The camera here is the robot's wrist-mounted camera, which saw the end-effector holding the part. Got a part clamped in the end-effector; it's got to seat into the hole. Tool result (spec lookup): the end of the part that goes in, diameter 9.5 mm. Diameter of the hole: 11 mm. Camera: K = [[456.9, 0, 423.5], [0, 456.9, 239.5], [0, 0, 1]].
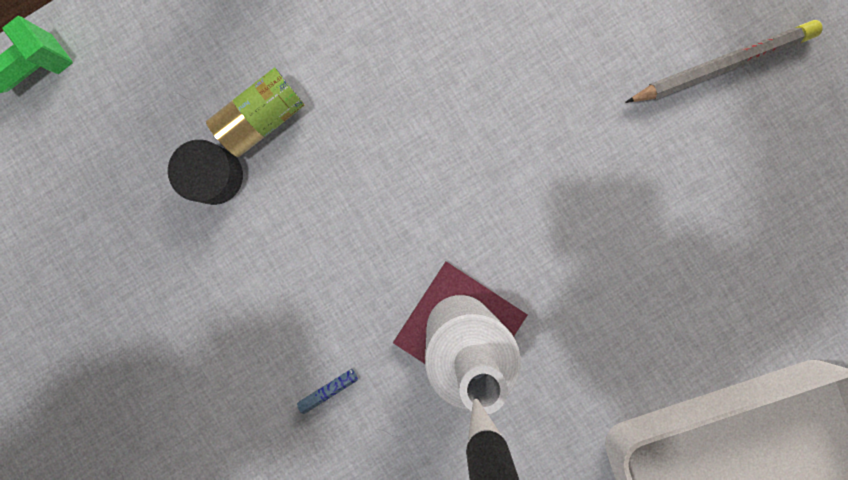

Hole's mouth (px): [483, 390]
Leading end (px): [476, 402]
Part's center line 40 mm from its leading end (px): [490, 465]
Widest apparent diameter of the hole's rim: 34 px
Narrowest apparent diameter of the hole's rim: 33 px
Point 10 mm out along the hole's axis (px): [487, 400]
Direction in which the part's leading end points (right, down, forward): [0.04, 0.02, 1.00]
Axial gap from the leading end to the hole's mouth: 12 mm
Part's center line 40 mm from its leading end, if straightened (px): [494, 463]
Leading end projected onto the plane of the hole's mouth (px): [472, 390]
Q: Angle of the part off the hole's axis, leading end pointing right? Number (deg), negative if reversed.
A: 1.3
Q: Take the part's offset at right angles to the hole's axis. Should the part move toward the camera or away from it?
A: away
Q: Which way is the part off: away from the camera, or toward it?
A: toward
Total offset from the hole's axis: 4 mm
